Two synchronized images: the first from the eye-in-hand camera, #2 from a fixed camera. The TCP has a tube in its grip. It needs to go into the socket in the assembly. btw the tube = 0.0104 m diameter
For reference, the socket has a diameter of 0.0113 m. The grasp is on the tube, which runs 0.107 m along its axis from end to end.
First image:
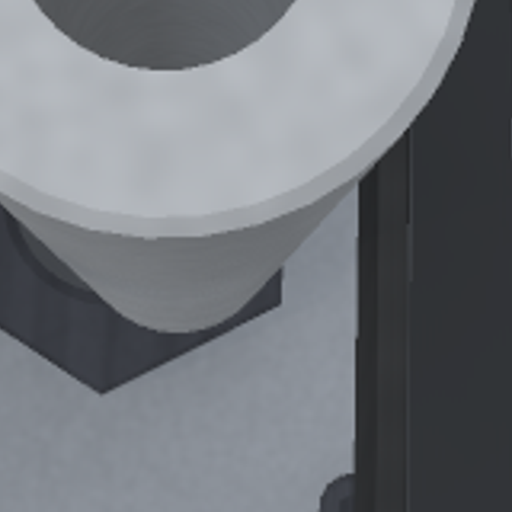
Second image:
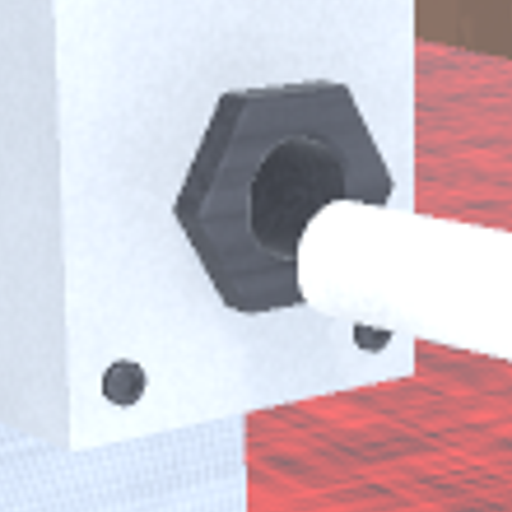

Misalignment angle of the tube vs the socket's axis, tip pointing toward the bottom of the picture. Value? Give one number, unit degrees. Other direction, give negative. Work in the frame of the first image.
6.1

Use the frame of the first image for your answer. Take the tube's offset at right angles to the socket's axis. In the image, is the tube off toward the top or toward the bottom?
Bottom

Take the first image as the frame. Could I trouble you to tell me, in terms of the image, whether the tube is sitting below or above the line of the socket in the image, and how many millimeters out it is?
Below, 1.9 mm
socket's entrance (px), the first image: [112, 195]
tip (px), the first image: [177, 235]
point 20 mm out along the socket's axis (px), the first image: [102, 212]
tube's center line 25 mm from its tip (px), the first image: [176, 209]
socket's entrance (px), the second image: [301, 200]
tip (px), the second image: [339, 258]
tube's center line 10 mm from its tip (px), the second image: [420, 276]
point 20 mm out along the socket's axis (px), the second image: [445, 238]
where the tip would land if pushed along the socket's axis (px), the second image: [287, 243]
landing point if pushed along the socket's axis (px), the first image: [177, 228]
